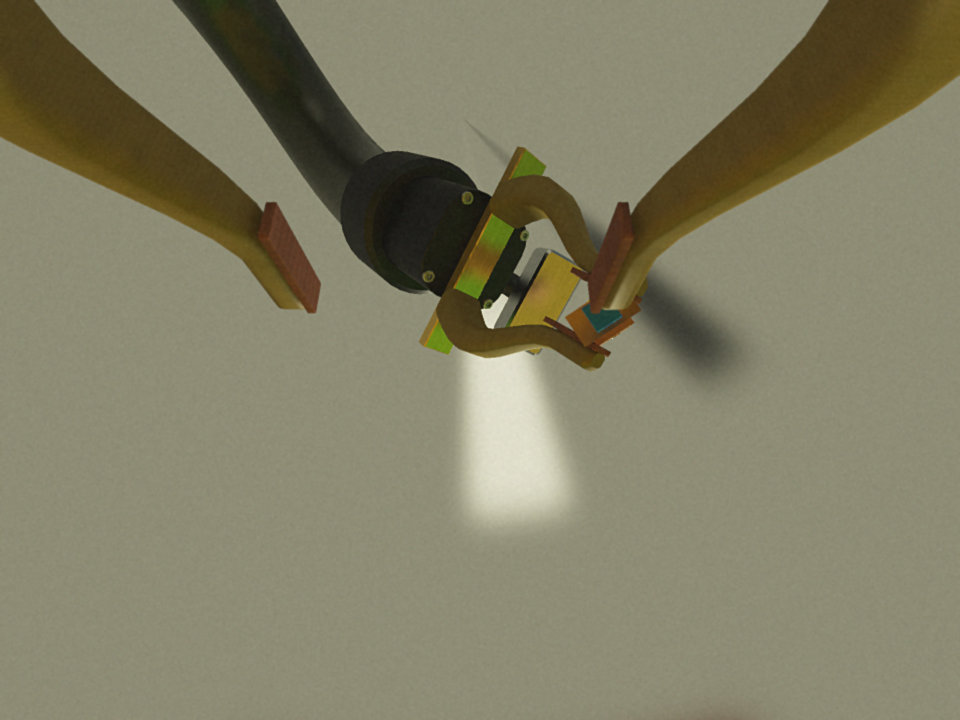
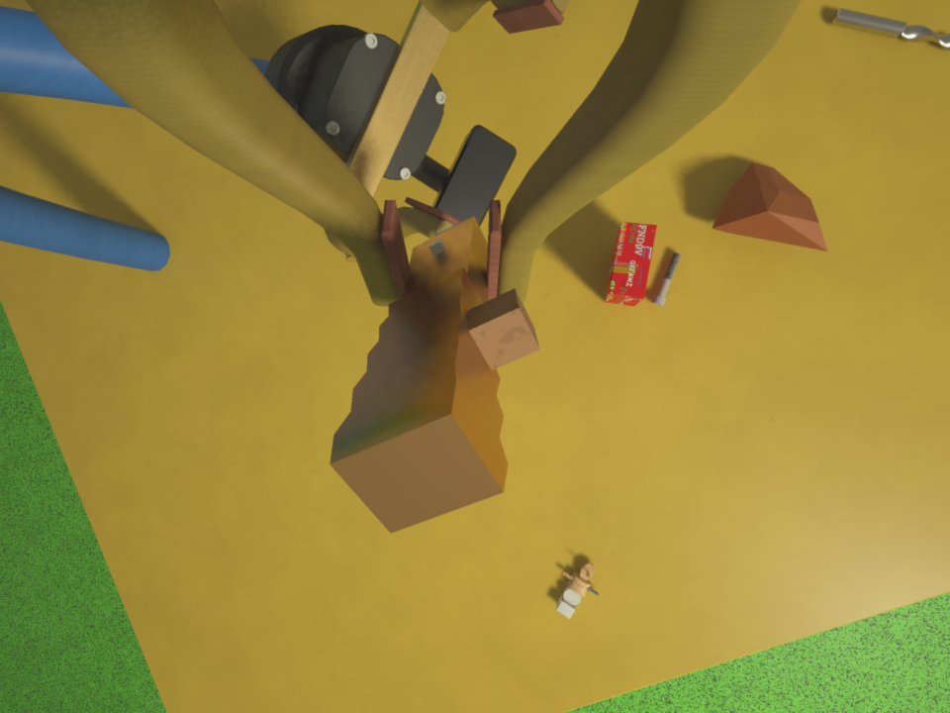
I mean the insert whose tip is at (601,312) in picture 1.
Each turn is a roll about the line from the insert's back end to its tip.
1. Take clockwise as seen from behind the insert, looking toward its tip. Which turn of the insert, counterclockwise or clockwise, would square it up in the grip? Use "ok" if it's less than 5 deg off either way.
clockwise
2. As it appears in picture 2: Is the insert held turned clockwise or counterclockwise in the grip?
counterclockwise
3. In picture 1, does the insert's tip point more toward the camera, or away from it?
toward
